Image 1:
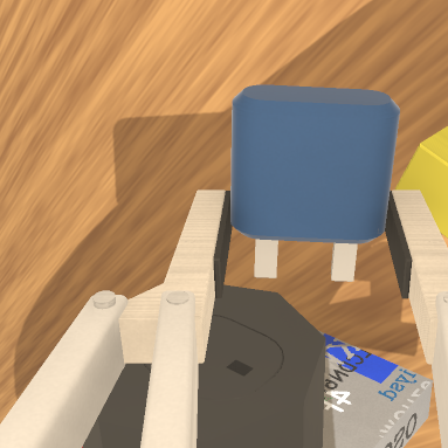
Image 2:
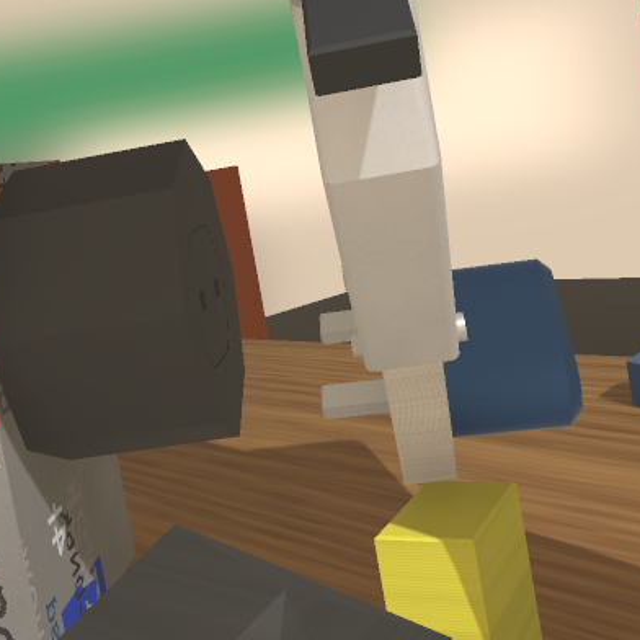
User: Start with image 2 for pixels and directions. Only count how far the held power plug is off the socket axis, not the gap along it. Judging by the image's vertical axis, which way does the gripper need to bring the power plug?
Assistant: Up
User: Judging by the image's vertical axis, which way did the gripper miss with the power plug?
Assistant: Down
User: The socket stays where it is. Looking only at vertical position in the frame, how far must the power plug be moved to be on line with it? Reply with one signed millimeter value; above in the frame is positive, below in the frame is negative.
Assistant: +20.9 mm
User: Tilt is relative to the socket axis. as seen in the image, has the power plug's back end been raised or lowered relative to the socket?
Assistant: it's been lowered.
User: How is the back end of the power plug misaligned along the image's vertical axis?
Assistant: Tilted down
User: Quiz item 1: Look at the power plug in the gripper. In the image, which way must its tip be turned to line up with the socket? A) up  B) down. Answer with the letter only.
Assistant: B
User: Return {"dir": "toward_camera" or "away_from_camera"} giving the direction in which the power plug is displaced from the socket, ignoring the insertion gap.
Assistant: {"dir": "toward_camera"}
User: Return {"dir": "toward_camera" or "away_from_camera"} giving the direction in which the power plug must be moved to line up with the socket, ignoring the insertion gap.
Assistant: {"dir": "away_from_camera"}
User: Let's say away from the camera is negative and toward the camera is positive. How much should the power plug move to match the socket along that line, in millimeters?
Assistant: -17.9 mm
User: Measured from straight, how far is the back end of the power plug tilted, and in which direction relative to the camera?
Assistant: 2°, toward the camera
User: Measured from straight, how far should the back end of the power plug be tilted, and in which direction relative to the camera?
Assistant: 2°, away from the camera
